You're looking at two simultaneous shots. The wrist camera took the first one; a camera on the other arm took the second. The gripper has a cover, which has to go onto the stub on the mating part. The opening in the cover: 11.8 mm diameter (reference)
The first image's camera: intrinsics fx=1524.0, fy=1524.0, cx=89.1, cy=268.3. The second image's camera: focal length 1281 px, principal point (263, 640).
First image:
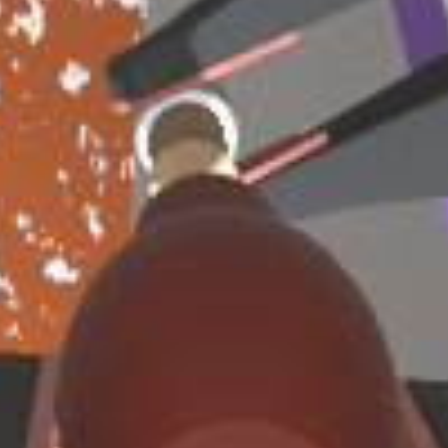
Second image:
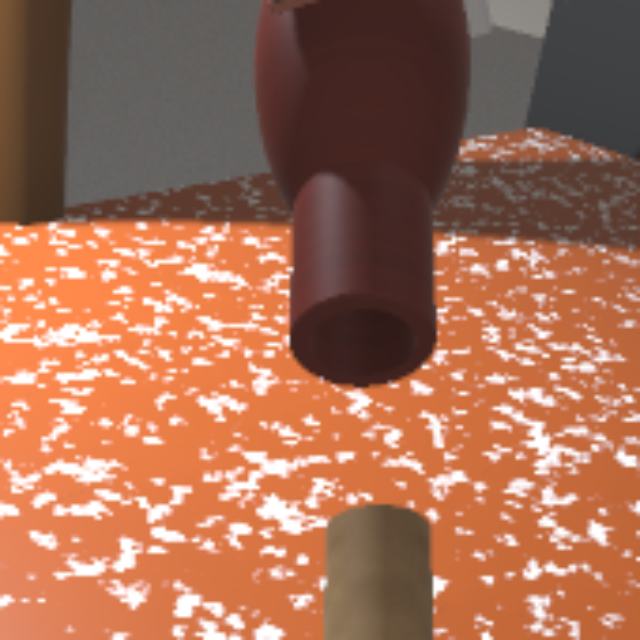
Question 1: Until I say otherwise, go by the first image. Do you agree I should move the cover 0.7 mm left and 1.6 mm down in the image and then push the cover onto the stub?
Not yet. That move goes the wrong way. Move the cover 0.7 mm left and 1.6 mm up in the image. Then guide it straight on.
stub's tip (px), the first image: (193, 183)
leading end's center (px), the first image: (207, 245)
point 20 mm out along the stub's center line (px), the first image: (199, 222)
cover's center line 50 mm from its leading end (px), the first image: (227, 417)
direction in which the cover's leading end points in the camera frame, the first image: [0.04, -0.28, 0.96]
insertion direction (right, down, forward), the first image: [0.03, -0.27, 0.96]
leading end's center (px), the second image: (362, 343)
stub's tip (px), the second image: (378, 531)
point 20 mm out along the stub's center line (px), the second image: (377, 373)
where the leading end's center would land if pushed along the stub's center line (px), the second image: (362, 530)
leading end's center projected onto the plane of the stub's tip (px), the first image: (198, 195)
